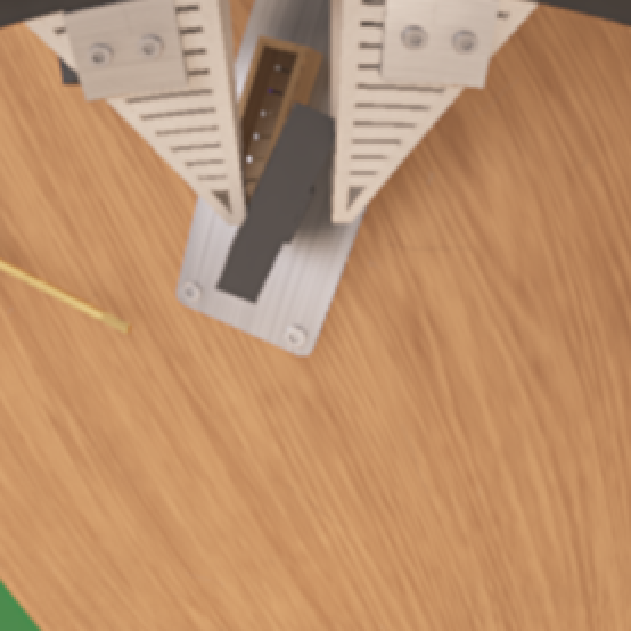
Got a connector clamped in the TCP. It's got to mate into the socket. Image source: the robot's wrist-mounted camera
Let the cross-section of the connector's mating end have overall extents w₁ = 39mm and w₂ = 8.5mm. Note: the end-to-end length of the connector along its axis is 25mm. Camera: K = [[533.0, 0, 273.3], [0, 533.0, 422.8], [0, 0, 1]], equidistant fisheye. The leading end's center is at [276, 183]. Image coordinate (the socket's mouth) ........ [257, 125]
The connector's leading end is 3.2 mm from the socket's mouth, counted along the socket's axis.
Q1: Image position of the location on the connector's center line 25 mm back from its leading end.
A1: [275, 207]
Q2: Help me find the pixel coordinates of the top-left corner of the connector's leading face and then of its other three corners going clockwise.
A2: [294, 101], [329, 116], [260, 260], [228, 248]
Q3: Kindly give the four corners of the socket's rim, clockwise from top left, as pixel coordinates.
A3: [263, 44], [298, 53], [251, 205], [220, 194]
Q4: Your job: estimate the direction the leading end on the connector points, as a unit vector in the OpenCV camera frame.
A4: [0.02, -0.60, 0.80]
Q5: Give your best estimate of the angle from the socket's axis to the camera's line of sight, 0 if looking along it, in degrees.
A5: 22°
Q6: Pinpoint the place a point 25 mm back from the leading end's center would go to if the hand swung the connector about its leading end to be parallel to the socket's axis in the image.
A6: [231, 192]
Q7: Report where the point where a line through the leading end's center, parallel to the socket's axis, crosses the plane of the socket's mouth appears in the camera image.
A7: [281, 182]
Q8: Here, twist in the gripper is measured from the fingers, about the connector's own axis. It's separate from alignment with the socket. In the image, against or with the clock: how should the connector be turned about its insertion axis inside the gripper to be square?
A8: against the clock
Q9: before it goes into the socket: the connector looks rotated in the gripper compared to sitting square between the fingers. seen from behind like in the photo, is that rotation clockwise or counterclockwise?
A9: clockwise
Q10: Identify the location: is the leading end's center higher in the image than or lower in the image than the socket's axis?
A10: lower
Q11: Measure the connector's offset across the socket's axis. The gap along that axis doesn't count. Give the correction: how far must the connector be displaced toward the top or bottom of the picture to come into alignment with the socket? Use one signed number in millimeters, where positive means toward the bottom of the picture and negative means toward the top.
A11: -14 mm
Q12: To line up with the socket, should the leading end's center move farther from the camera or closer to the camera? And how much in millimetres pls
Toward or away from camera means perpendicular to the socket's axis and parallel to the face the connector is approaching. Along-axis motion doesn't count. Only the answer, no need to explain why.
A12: farther, 6 mm
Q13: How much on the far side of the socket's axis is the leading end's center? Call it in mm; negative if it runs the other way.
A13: -6
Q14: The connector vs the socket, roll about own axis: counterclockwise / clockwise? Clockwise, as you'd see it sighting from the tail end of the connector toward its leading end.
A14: clockwise
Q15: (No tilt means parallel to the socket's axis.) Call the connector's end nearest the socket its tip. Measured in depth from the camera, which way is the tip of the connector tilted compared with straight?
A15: Away from the camera
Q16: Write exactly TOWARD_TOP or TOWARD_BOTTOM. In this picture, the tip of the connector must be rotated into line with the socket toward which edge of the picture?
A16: TOWARD_BOTTOM
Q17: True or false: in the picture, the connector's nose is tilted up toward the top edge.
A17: True
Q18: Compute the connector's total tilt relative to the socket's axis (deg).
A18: 21°
